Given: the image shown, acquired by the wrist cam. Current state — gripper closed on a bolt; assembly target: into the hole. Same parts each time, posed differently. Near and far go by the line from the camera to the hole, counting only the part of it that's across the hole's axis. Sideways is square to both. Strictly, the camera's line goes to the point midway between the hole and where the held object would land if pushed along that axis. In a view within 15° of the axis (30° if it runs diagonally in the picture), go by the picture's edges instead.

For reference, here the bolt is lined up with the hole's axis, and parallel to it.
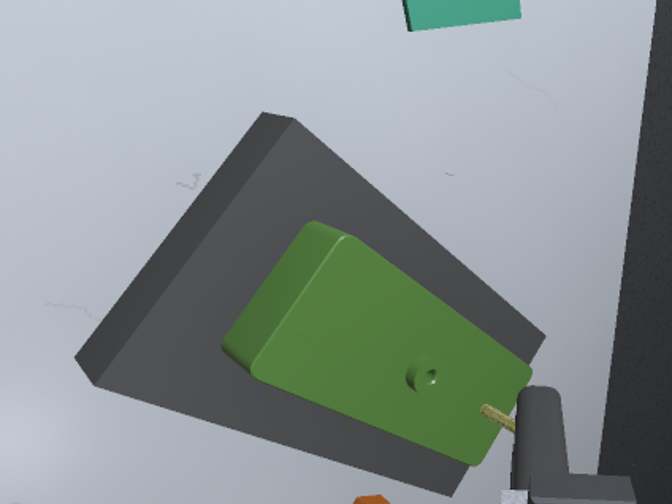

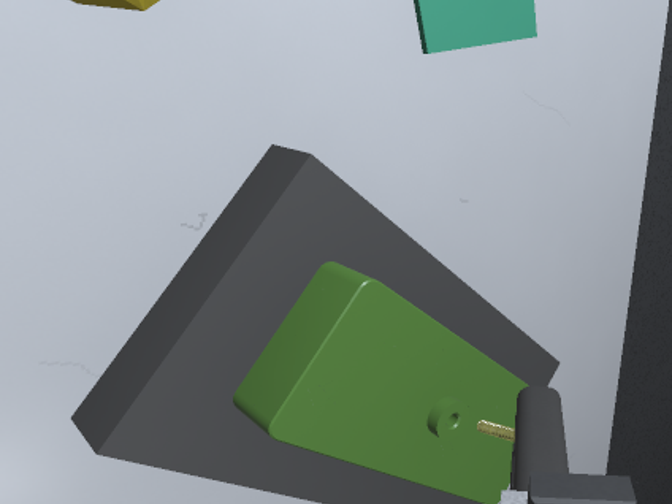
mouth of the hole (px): [453, 421]

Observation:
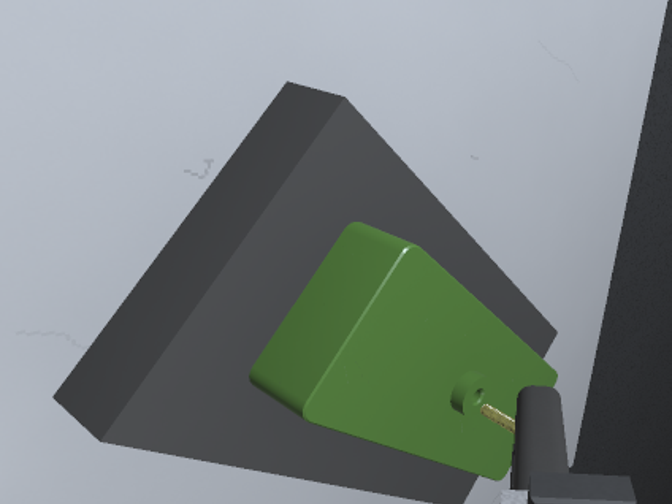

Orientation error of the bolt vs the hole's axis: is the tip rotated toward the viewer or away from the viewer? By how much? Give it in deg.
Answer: 10 degrees away

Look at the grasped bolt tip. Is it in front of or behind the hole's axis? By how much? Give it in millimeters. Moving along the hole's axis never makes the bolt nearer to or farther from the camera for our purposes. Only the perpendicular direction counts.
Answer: 6.5 mm behind
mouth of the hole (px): [477, 397]

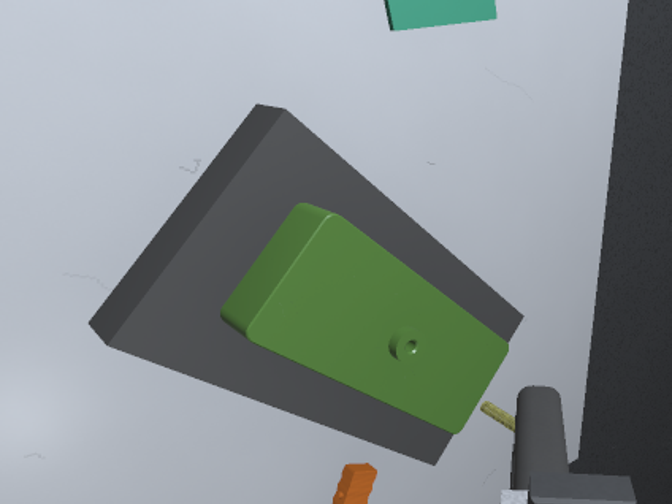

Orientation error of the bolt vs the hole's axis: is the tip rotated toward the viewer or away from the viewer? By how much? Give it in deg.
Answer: 1 degree toward

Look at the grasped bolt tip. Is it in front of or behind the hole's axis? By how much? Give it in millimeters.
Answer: 6.4 mm in front
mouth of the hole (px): [411, 346]

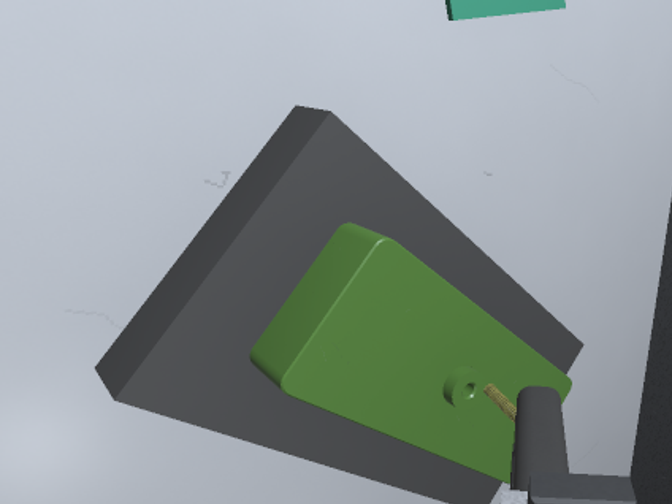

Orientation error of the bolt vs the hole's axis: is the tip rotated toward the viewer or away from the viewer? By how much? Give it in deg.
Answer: 11 degrees toward

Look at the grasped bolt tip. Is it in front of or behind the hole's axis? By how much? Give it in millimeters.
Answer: 2.2 mm in front
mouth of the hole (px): [469, 390]

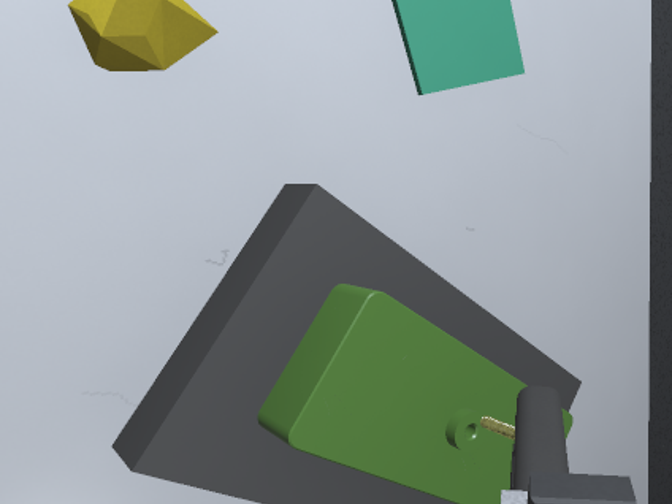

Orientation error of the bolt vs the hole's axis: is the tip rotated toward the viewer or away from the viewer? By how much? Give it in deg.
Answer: 0 degrees

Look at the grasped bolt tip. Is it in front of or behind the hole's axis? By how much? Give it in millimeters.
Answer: 4.3 mm in front
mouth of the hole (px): [471, 431]

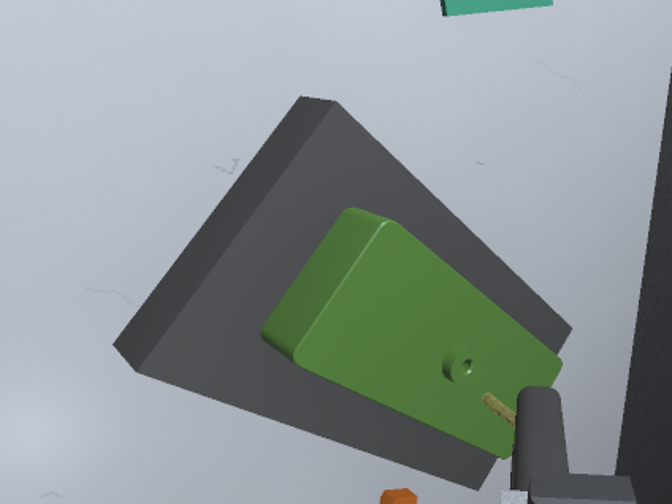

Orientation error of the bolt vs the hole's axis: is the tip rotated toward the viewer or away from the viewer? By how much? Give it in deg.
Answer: 5 degrees toward

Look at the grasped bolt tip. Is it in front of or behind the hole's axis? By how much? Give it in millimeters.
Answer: 4.7 mm in front
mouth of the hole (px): [467, 367]

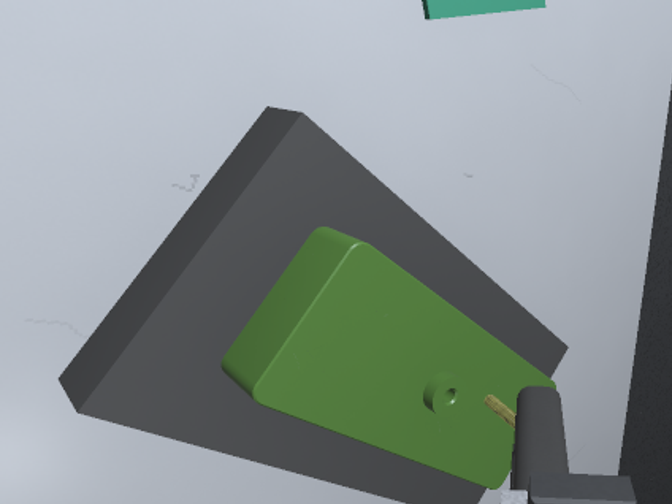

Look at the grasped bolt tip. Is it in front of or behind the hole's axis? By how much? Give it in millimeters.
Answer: 6.0 mm behind
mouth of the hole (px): [450, 396]
